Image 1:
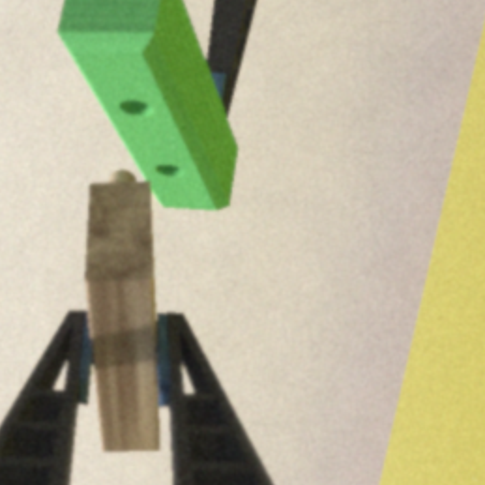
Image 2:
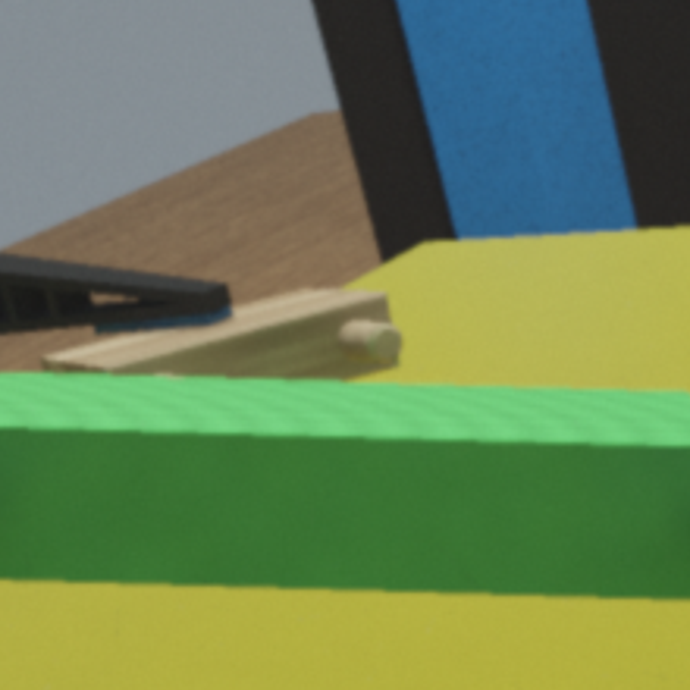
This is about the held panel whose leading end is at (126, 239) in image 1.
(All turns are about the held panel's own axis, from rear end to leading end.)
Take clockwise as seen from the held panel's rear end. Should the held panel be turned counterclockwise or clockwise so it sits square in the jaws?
clockwise
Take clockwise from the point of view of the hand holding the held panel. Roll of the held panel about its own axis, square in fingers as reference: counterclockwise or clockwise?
counterclockwise
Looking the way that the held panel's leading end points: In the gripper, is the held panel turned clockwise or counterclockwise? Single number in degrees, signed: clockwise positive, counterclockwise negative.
-4
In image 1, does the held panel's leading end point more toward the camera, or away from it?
away
